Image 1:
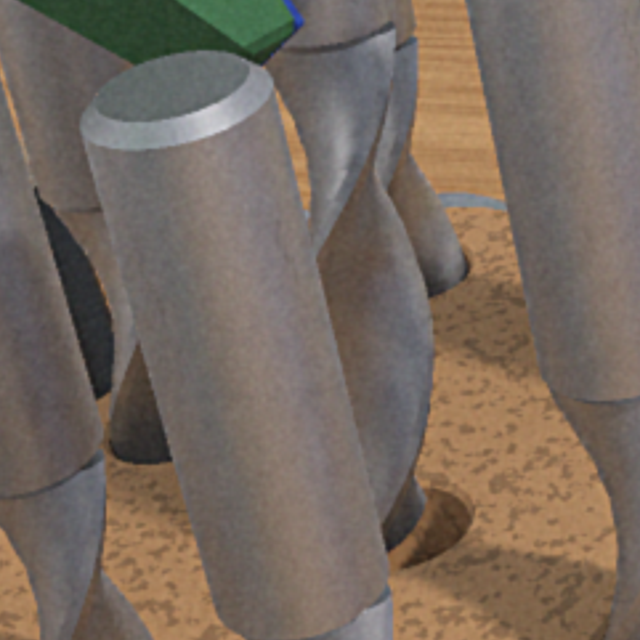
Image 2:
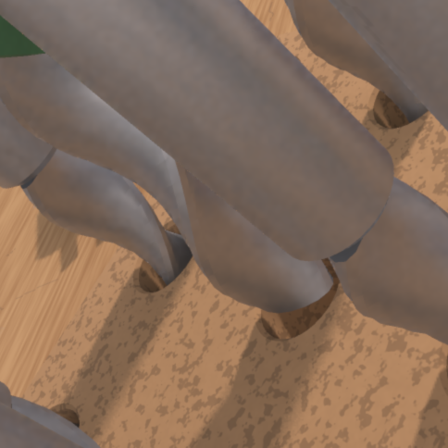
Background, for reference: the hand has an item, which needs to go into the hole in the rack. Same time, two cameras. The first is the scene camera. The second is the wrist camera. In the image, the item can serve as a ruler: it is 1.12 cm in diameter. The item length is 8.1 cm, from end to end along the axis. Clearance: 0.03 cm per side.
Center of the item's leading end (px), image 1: (387,522)
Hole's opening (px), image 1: (397,523)
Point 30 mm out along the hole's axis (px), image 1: (322,205)
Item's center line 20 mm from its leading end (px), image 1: (359,312)
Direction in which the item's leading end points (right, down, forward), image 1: [0.08, 0.89, 0.44]
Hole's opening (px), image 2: (296,291)
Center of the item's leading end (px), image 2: (296,293)
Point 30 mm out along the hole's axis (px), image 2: (112,143)
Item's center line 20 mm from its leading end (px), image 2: (180,189)
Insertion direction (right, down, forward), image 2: [0.61, 0.59, 0.52]
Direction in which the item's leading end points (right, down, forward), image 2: [0.62, 0.64, 0.45]
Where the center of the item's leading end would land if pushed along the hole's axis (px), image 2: (299,294)
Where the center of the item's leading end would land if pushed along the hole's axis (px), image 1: (388,527)
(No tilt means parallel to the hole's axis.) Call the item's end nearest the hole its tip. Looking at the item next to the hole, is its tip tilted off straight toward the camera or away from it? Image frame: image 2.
Its tip is tilted off toward the camera.
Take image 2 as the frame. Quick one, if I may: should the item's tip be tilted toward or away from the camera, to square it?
Away
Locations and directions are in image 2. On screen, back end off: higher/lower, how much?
Higher, 3°
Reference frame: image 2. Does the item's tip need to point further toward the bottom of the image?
No
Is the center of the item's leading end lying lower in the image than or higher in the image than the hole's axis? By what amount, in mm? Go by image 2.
0 mm
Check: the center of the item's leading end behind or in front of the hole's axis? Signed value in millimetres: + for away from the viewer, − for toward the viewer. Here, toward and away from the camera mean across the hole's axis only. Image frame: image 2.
-1
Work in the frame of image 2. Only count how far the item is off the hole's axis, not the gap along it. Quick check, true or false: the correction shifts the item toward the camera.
False
